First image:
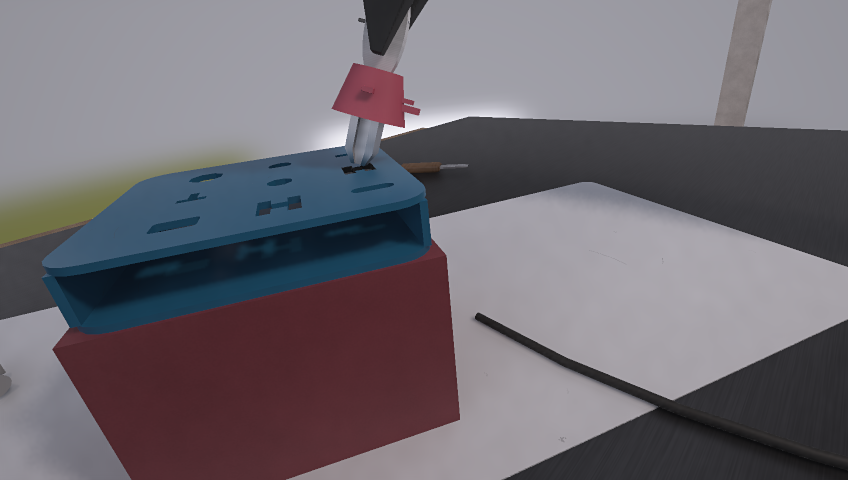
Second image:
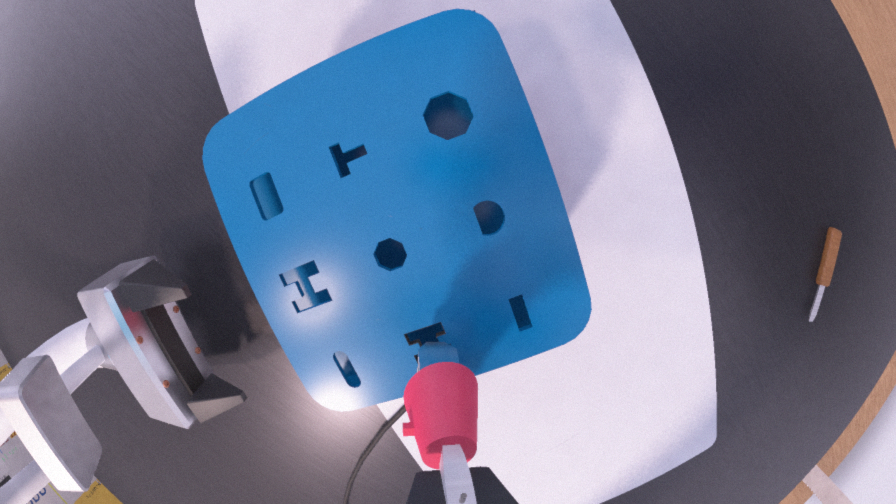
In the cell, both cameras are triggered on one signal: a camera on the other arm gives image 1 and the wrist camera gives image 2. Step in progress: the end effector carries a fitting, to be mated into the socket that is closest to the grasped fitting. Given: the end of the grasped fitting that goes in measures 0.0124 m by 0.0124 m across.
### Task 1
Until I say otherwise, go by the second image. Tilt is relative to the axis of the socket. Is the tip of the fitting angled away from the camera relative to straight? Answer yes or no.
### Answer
no
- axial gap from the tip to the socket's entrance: 1.6 mm
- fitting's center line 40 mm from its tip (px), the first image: [378, 71]
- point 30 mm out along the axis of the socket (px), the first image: [346, 98]
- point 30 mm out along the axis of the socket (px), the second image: [422, 394]

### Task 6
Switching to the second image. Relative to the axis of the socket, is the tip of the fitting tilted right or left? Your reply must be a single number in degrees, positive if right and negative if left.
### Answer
-10

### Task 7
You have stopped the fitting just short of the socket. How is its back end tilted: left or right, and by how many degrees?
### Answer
Right, 10°
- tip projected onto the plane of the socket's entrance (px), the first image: [359, 167]
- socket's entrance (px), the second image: [429, 344]
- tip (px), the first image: [359, 163]
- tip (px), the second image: [434, 348]
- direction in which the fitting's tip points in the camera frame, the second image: [-0.12, -0.53, 0.84]

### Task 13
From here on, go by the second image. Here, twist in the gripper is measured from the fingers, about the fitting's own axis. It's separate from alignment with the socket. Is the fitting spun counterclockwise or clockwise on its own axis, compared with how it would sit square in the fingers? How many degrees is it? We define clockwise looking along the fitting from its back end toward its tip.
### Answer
0°
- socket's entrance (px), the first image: [358, 168]

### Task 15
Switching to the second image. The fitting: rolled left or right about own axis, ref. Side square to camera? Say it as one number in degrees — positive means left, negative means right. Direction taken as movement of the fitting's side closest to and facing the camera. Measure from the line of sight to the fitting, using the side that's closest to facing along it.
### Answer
-9
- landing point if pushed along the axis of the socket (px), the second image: [434, 345]
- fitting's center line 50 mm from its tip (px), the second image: [453, 484]

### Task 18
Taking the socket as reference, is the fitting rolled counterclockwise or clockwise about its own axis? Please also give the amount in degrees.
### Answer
clockwise, 25°

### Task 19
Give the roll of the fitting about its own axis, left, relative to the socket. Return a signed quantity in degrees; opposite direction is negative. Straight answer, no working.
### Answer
-25

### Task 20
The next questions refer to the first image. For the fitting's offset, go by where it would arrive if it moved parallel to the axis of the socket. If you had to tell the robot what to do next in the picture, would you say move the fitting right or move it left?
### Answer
I'd say move it left.

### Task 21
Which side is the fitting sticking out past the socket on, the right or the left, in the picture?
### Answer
right

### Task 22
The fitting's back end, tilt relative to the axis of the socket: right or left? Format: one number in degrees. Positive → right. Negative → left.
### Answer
+21

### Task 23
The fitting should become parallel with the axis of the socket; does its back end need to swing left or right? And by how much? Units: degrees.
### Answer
left, 21°
